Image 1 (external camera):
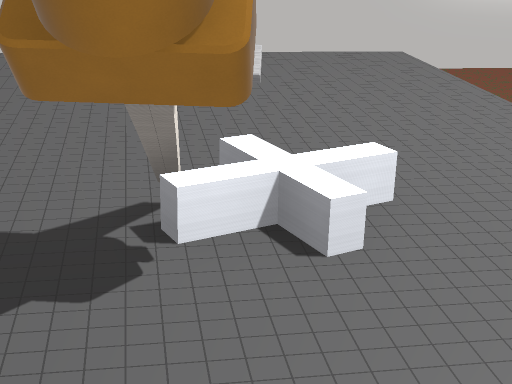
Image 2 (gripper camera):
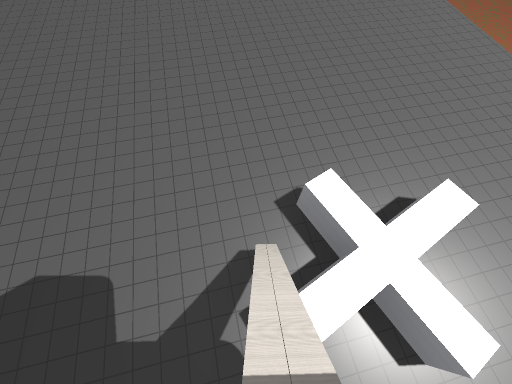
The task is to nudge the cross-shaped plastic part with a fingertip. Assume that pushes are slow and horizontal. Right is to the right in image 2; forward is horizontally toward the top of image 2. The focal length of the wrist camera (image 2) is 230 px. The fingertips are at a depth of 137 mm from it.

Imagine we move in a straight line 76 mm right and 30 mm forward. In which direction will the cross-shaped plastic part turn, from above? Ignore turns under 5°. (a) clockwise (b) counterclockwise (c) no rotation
a
